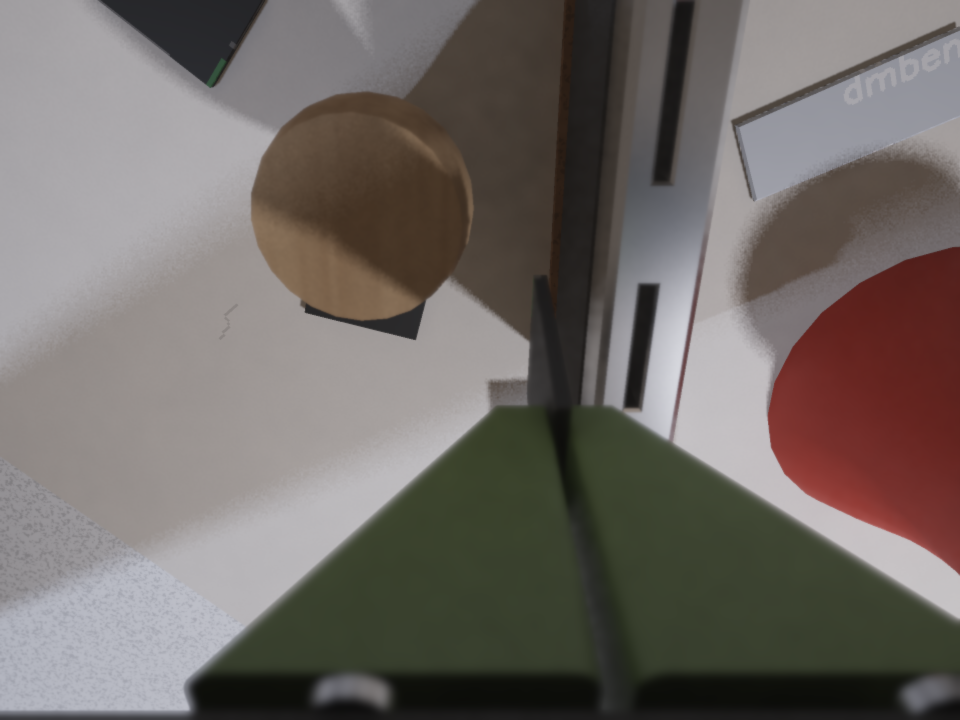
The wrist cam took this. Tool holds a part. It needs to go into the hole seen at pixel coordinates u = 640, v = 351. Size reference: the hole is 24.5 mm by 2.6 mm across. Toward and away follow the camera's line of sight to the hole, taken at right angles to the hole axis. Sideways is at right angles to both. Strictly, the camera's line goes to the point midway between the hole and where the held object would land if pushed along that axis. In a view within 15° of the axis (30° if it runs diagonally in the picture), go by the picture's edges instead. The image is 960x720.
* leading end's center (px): (536, 337)
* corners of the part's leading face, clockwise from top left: (533, 274), (546, 274), (538, 392), (526, 392)
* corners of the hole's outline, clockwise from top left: (640, 286), (656, 286), (639, 409), (625, 409)
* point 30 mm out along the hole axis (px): (689, 452)
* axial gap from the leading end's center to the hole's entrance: 4.0 mm
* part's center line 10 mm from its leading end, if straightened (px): (541, 366)
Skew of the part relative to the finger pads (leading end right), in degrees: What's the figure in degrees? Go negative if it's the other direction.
0
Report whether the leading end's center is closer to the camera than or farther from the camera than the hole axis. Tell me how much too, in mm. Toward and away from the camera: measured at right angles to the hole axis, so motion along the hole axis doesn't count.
11.1 mm closer
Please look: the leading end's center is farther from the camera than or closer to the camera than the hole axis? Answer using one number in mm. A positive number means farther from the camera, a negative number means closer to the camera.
-11.1
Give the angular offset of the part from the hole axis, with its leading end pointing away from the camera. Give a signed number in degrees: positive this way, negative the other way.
-8
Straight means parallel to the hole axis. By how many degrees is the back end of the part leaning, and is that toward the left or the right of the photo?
3°, toward the left.
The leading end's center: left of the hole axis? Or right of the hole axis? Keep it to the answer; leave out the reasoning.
left
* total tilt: 8°
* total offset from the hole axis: 19.5 mm
